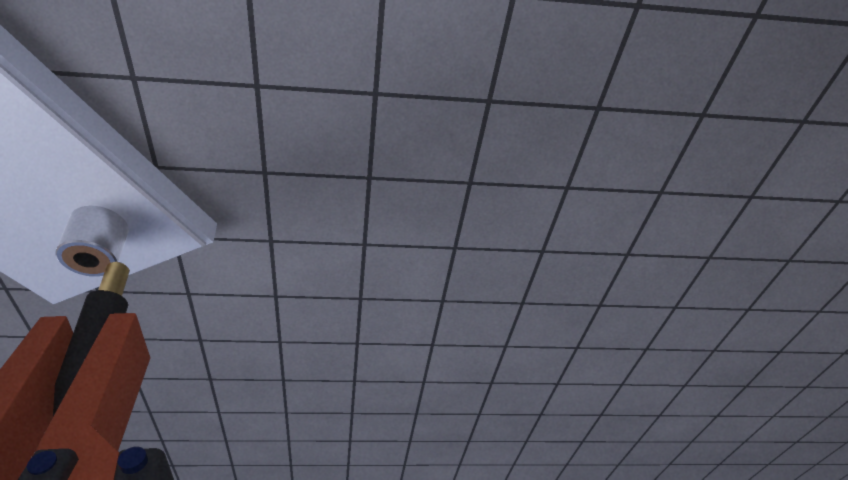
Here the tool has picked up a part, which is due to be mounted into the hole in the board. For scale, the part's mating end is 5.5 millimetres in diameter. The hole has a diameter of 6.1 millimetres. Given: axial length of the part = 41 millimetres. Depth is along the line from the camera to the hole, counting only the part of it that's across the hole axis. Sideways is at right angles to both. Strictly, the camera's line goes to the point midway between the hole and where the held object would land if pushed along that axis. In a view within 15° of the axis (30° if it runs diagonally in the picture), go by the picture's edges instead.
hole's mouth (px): (86, 259)
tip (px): (118, 266)
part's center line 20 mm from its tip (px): (96, 333)
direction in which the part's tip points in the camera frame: [-0.05, -0.75, 0.66]
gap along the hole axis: 1 mm
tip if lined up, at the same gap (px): (85, 263)
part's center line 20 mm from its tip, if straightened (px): (96, 333)
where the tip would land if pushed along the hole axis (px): (120, 262)
